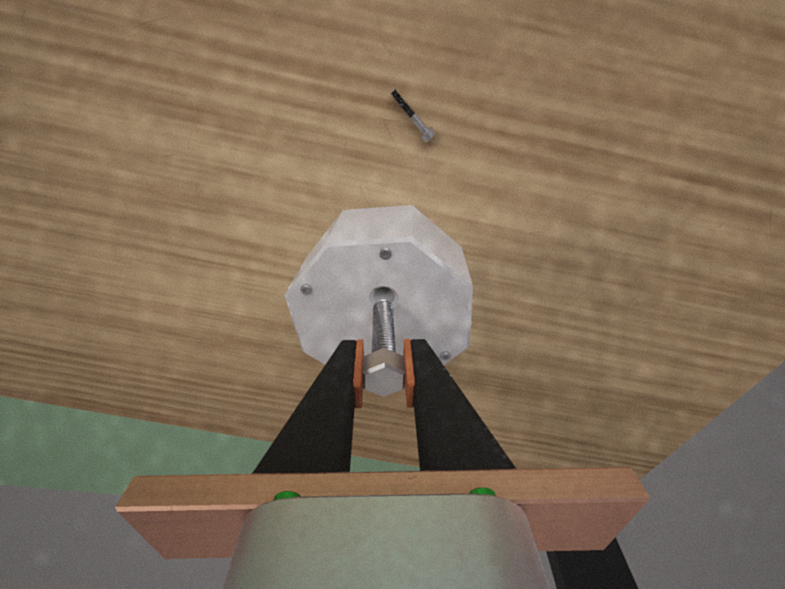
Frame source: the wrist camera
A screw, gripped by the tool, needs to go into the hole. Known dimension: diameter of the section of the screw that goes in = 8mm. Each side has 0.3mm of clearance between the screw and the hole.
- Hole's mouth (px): (383, 298)
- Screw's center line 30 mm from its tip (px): (383, 365)
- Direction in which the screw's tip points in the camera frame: [-0.02, -0.55, 0.84]
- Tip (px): (383, 307)
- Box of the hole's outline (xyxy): [373, 289, 394, 307]

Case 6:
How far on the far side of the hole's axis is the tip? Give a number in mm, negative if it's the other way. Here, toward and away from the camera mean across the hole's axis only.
+2

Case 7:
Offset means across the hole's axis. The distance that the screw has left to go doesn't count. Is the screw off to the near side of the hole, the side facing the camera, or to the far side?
far

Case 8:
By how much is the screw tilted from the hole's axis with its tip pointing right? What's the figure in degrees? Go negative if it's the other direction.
-5

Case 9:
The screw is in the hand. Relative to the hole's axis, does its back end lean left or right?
Right
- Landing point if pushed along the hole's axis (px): (383, 303)
